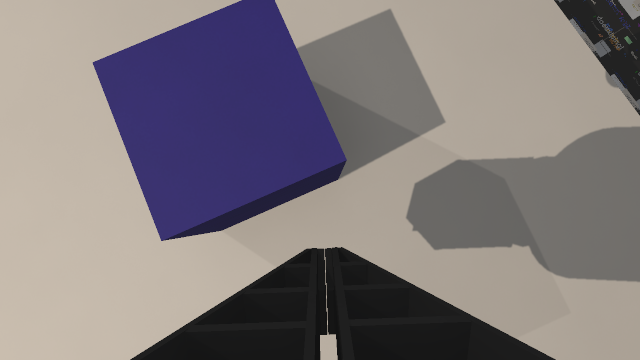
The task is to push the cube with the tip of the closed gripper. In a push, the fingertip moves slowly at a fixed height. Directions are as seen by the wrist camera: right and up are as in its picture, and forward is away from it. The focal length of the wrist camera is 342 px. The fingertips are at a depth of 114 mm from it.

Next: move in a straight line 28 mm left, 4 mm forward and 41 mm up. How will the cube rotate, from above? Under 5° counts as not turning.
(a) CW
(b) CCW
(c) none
c

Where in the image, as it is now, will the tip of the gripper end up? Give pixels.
(244, 147)

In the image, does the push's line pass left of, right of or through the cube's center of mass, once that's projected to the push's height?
Through it

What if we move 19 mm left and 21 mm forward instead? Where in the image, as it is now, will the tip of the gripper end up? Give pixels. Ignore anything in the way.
(277, 254)

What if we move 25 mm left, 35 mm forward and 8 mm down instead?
(266, 265)
